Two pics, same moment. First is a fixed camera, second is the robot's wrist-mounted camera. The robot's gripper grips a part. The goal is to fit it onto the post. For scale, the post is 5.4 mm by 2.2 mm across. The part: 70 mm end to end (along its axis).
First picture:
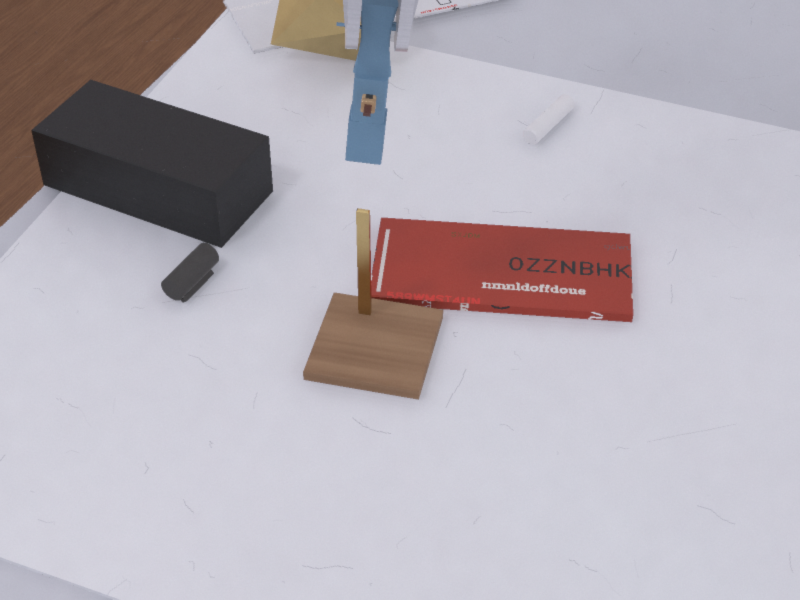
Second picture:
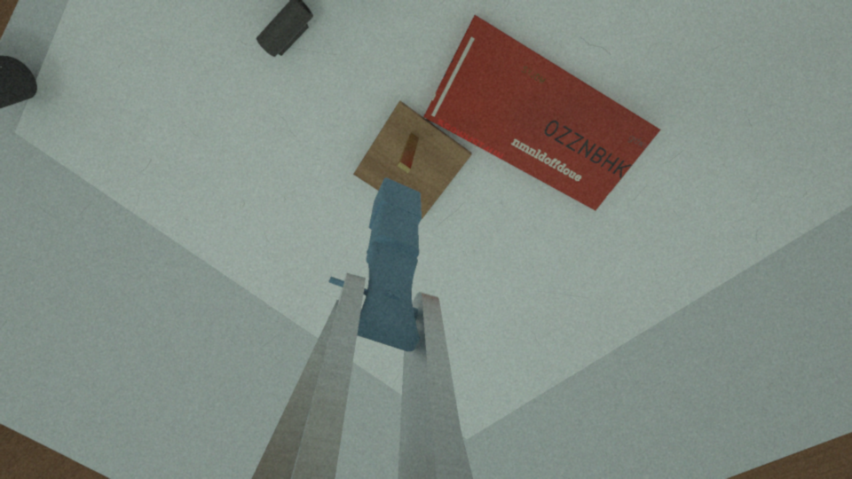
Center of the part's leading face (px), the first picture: (364, 154)
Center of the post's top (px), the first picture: (363, 209)
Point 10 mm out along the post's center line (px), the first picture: (362, 190)
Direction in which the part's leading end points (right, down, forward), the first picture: [-0.09, 0.71, 0.70]
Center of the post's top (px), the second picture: (403, 168)
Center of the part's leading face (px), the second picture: (397, 197)
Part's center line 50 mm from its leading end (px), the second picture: (390, 279)
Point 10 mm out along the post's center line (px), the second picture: (401, 175)
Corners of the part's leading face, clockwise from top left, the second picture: (384, 176), (421, 192), (408, 217), (373, 202)
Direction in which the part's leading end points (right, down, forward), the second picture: [-0.03, -0.52, 0.86]
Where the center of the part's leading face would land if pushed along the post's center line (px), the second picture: (404, 172)
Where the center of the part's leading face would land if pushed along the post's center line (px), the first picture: (365, 212)
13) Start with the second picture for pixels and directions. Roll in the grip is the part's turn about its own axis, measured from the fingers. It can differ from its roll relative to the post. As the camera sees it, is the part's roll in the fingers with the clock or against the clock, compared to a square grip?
with the clock
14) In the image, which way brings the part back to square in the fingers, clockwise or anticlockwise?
anticlockwise
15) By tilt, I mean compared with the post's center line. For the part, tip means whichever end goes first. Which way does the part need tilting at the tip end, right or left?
Right
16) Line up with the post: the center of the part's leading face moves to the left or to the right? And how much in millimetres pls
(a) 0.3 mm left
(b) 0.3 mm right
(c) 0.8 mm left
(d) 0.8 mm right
c
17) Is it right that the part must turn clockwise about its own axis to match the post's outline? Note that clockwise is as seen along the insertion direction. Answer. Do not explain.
Yes
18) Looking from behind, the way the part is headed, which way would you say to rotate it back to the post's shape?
Clockwise.
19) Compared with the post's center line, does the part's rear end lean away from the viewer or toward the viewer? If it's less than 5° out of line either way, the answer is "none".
none
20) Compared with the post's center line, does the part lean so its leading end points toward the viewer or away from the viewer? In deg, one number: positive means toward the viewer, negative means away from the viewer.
+1
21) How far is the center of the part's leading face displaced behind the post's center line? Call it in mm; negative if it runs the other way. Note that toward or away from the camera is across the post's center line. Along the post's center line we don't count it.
+1.7
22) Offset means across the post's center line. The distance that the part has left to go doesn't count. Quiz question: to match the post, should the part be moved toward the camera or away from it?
Toward it
